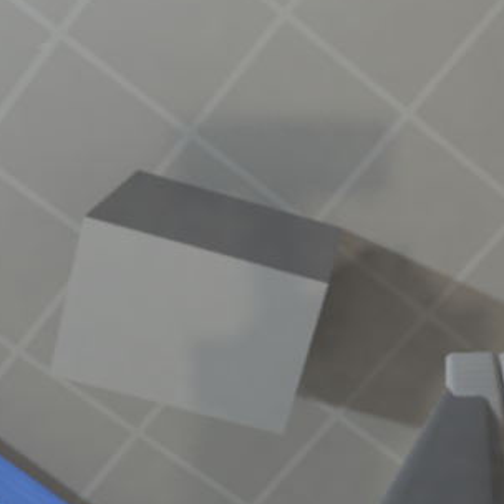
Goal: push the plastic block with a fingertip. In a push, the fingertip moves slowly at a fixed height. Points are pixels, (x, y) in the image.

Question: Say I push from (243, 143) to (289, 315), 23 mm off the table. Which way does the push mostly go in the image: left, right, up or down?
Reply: down

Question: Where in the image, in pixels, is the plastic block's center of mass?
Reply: (206, 295)

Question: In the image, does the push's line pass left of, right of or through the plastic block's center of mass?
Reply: Right of it

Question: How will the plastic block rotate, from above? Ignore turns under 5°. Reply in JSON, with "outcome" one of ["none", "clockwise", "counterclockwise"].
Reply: {"outcome": "clockwise"}
